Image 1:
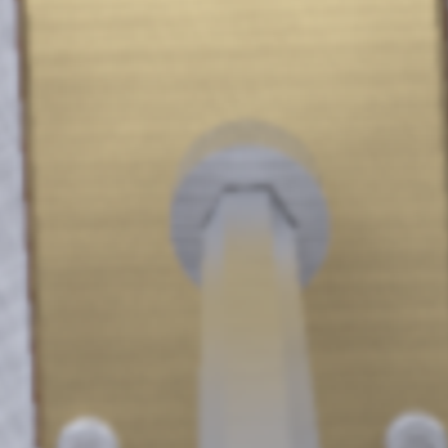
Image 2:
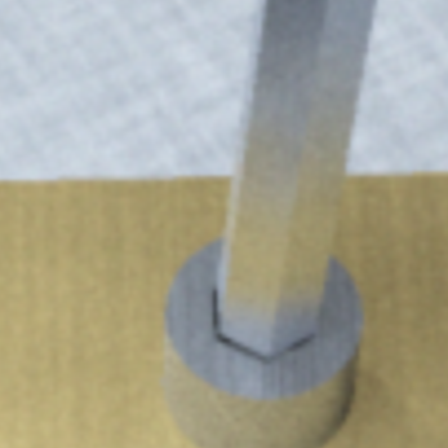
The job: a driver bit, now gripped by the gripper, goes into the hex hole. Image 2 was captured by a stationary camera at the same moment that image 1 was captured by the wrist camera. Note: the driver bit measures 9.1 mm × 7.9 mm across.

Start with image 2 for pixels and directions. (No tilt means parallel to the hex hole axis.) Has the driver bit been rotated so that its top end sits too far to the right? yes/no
yes
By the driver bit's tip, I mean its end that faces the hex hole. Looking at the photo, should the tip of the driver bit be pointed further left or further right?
It should be pointed further right.
